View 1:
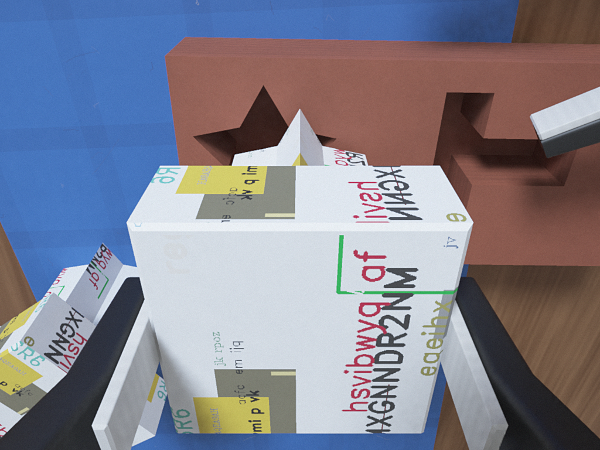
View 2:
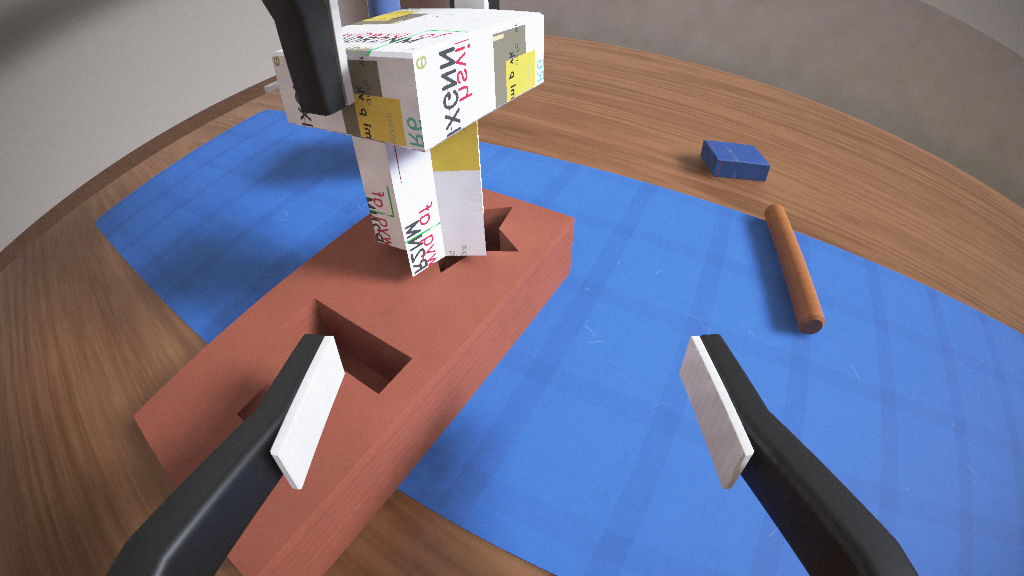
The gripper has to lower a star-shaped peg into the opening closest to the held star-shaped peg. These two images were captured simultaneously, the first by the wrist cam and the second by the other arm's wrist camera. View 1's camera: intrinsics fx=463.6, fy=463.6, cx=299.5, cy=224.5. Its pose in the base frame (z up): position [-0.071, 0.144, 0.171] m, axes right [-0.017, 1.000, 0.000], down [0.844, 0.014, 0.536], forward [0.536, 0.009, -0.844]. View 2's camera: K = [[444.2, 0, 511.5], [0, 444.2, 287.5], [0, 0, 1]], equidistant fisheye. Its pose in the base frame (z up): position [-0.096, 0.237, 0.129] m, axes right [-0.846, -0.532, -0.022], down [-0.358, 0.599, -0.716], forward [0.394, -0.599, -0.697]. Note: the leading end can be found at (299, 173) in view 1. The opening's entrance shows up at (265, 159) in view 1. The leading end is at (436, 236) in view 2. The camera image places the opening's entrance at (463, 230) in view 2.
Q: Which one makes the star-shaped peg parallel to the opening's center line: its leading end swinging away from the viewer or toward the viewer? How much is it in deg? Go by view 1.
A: 0.0 degrees
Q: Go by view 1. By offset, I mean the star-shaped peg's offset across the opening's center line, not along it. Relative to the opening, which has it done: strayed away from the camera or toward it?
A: away
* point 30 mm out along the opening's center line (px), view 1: (258, 204)
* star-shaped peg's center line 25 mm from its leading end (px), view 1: (299, 212)
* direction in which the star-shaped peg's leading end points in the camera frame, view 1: [0.00, -0.54, 0.84]
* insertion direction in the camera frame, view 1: [0.00, -0.54, 0.84]
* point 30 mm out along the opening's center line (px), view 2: (456, 160)
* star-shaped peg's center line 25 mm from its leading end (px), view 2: (426, 176)
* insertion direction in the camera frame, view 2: [0.02, 0.72, 0.70]
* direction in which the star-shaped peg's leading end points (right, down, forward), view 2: [0.02, 0.72, 0.70]
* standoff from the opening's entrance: 0.36 cm
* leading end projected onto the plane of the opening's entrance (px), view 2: (437, 244)
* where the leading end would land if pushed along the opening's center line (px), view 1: (299, 169)
